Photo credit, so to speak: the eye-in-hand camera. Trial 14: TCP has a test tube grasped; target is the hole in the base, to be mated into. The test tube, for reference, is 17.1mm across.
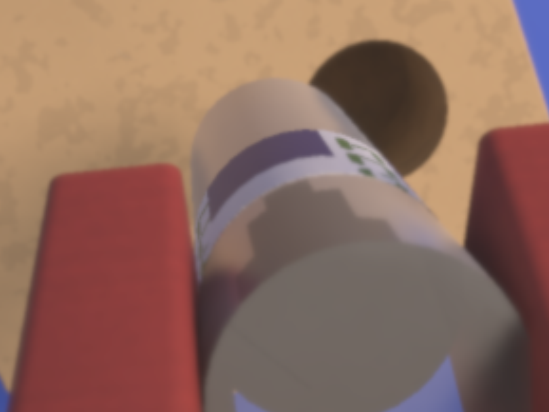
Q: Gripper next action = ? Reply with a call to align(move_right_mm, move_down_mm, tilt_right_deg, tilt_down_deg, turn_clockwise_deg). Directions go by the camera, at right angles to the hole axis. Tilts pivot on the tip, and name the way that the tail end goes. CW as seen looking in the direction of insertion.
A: align(13.3, -1.4, -1, 0, 0)
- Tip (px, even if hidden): (272, 159)
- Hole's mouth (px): (374, 114)
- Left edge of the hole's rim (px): (301, 114)
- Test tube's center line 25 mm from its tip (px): (299, 224)
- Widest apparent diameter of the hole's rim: 150 px
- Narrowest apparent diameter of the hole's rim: 142 px
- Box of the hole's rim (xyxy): [301, 39, 447, 185]
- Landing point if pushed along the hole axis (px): (263, 125)
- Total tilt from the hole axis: 1.5°
